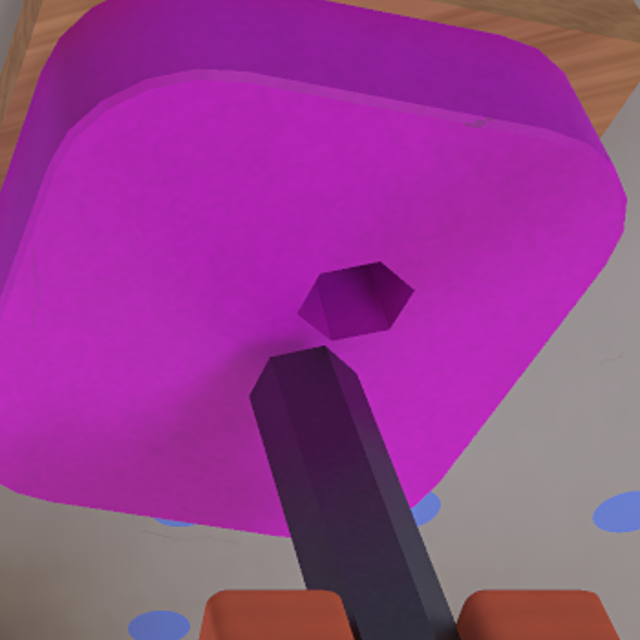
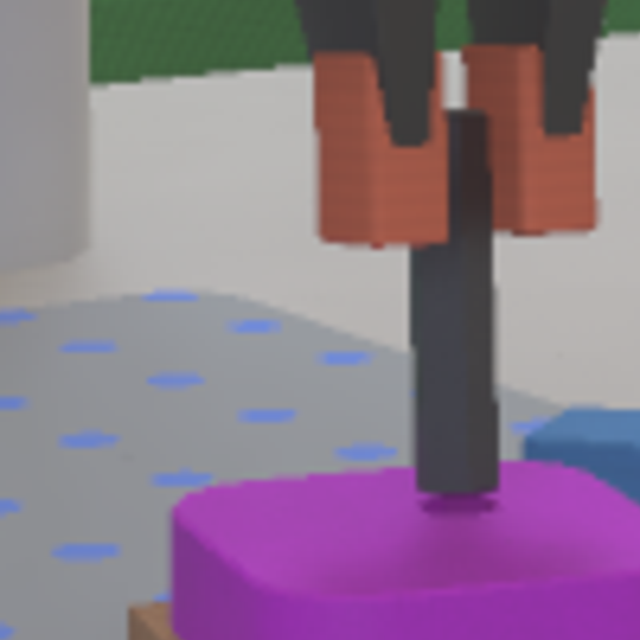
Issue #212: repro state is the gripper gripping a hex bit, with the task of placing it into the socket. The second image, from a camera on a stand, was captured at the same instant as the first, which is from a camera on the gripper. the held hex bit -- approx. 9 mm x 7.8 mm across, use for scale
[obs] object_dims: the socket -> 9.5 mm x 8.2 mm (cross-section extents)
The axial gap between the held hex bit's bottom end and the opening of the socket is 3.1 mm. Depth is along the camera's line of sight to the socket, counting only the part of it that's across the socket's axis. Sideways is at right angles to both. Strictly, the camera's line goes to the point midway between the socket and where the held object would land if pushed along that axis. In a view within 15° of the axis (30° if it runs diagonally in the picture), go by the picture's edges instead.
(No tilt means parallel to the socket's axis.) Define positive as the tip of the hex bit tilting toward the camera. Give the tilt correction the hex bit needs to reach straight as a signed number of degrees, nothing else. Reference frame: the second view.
-6

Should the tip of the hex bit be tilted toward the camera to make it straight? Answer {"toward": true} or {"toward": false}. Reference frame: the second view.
{"toward": false}

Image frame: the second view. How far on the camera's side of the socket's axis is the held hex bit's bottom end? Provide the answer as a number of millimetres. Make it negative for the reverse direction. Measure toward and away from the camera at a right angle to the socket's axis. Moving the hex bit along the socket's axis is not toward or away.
7.4

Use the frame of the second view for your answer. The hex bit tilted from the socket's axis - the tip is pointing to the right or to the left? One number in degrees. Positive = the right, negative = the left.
1

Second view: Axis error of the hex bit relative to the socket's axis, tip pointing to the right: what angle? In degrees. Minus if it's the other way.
1

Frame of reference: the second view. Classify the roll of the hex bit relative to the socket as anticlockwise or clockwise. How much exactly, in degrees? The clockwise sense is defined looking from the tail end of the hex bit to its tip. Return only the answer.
2° clockwise
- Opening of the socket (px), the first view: (355, 302)
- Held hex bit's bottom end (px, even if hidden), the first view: (301, 380)
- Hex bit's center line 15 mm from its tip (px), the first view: (346, 512)
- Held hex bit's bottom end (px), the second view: (457, 492)
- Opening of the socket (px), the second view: (459, 505)
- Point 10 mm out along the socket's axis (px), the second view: (458, 410)
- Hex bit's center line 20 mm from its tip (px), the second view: (452, 297)
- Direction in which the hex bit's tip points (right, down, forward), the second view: [0.03, 1.00, -0.03]
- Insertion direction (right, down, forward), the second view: [0.00, 1.00, 0.07]
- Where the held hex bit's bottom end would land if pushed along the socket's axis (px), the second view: (457, 522)
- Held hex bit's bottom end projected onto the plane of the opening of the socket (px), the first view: (294, 353)
